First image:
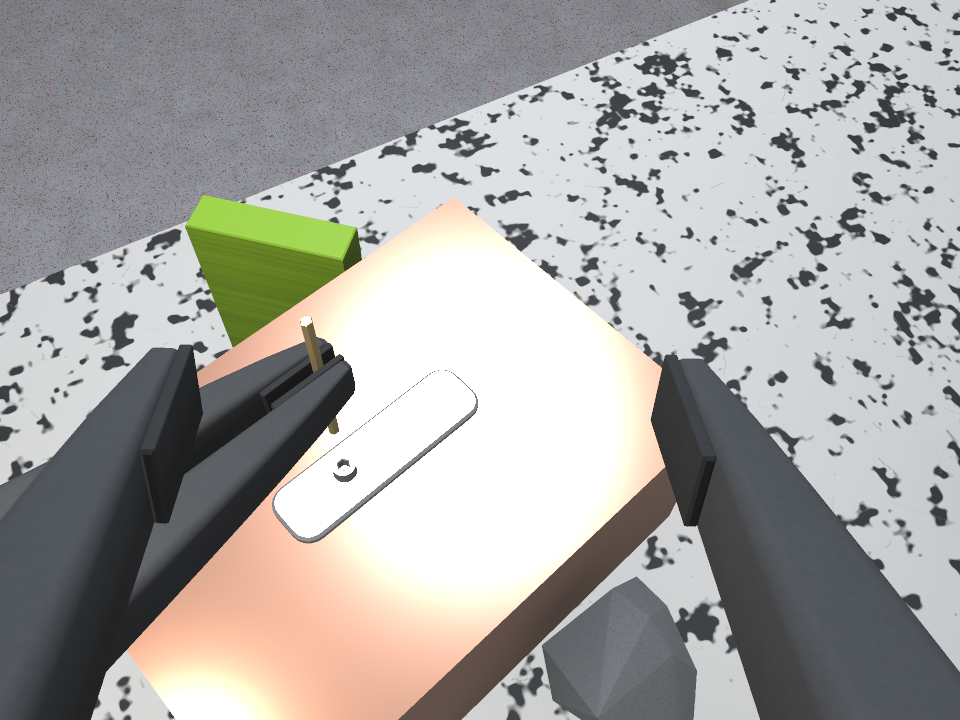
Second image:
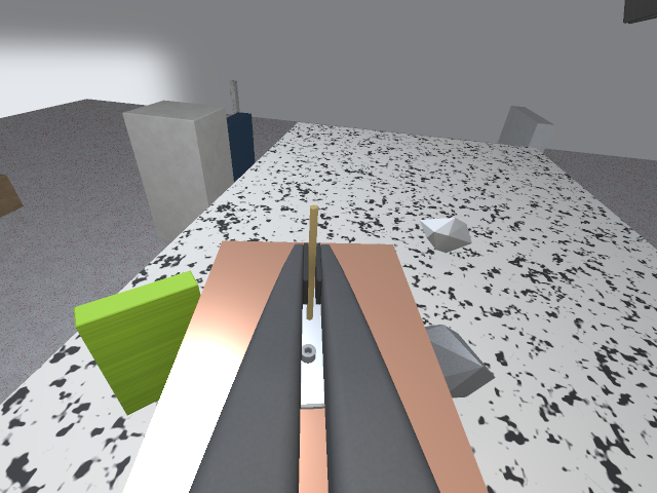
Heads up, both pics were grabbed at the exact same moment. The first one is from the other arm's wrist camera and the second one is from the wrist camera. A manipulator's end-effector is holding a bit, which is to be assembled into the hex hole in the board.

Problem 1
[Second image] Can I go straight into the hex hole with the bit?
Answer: Yes. It's lined up and straight, so push it straight in.
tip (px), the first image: (334, 430)
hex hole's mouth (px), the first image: (343, 464)
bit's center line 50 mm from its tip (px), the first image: (309, 332)
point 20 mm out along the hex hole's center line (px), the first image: (335, 434)
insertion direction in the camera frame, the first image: [-0.02, 0.53, 0.85]
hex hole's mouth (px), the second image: (308, 350)
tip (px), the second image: (309, 317)
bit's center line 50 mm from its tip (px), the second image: (313, 219)
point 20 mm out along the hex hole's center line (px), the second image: (309, 322)
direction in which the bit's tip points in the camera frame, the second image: [-0.06, 0.82, 0.57]
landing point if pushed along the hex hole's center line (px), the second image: (308, 350)
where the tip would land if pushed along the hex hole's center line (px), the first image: (343, 464)
